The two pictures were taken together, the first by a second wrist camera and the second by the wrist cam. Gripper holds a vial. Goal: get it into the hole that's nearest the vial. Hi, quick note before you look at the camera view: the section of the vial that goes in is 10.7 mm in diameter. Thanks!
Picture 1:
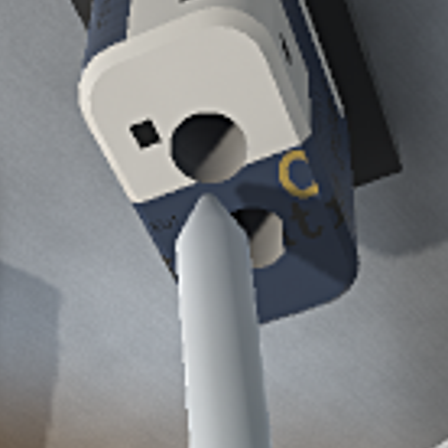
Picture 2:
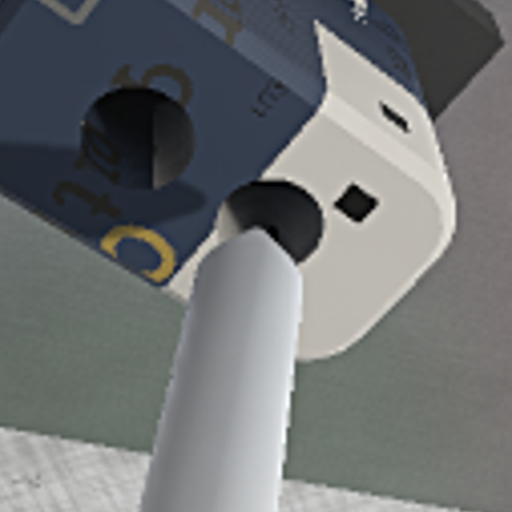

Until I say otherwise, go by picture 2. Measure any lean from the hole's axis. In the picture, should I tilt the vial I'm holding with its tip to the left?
Yes
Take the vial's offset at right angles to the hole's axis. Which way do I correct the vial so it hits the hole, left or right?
right
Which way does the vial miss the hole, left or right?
left
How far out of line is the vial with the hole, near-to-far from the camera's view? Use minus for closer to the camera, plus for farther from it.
-3.3 mm
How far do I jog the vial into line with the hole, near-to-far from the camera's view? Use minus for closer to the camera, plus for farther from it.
+3.3 mm
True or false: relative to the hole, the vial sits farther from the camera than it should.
False
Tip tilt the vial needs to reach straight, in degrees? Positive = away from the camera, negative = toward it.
-4°
